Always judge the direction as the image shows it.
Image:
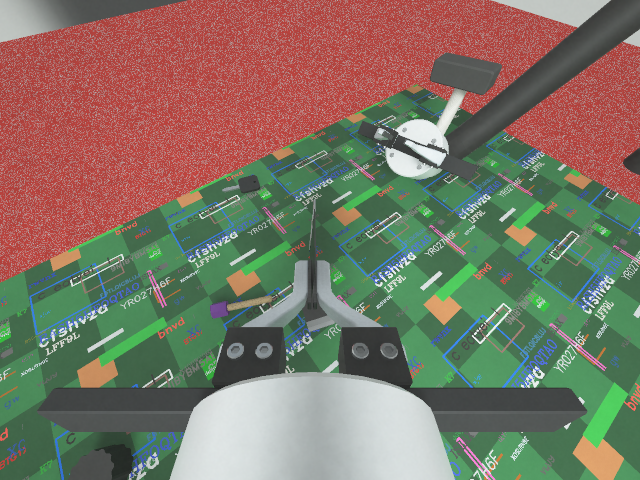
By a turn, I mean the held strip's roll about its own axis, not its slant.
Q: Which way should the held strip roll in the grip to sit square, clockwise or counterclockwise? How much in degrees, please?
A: counterclockwise, 5 deg

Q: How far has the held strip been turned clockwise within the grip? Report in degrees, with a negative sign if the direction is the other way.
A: 5
